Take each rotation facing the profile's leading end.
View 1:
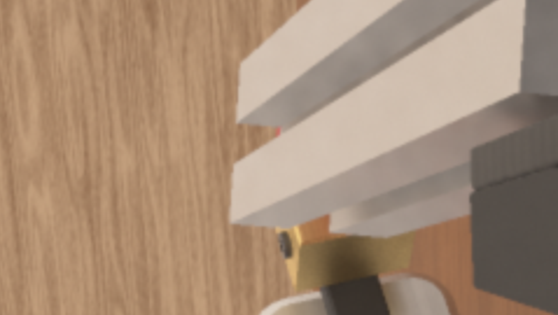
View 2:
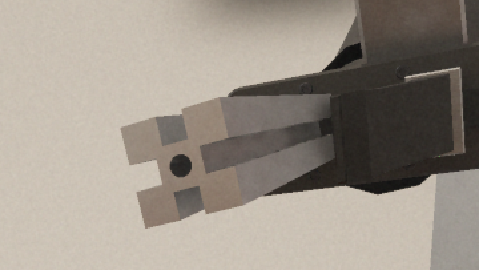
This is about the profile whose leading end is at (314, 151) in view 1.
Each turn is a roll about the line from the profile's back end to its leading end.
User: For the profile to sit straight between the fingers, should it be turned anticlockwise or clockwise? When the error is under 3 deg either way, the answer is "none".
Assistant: clockwise
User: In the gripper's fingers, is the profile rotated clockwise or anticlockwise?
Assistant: anticlockwise
